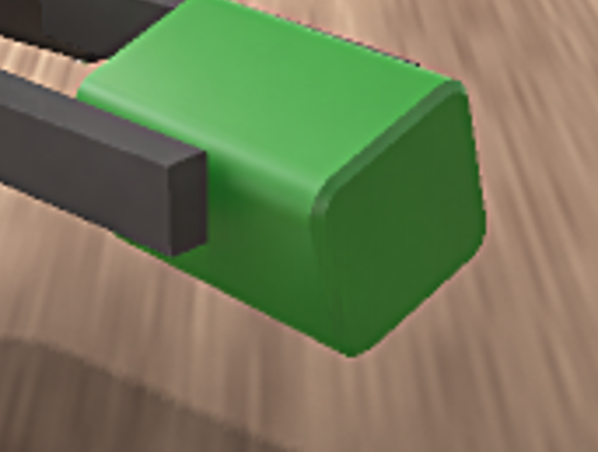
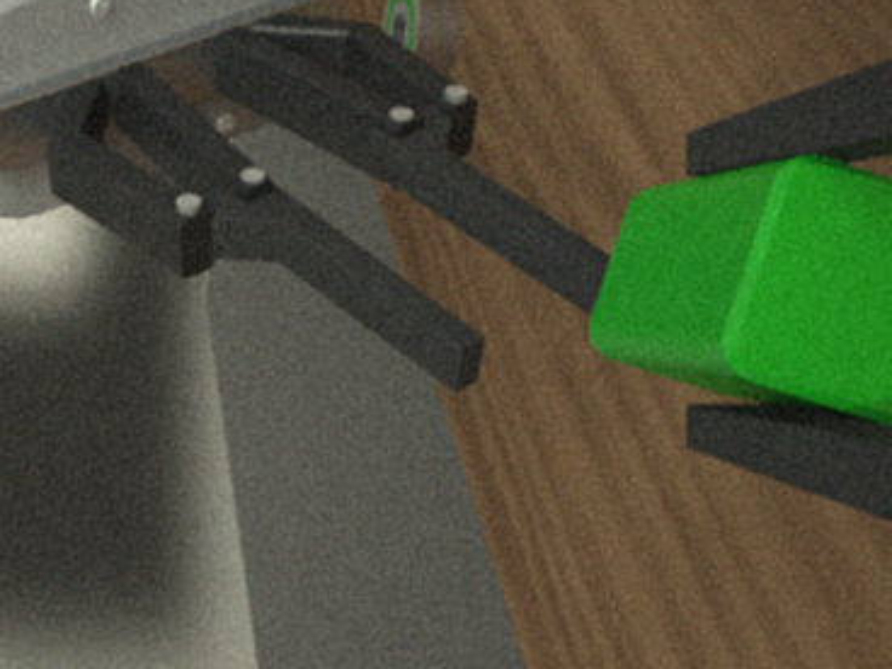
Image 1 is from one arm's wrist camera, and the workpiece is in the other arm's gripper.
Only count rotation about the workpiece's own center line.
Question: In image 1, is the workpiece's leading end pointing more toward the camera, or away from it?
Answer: toward
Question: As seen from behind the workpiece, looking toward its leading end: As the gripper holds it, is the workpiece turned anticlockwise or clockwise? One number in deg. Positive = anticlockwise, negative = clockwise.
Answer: -18
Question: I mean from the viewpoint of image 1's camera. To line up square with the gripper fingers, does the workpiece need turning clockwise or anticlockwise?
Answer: clockwise
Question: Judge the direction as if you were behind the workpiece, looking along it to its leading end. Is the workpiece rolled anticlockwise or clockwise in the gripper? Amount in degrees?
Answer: clockwise, 18°
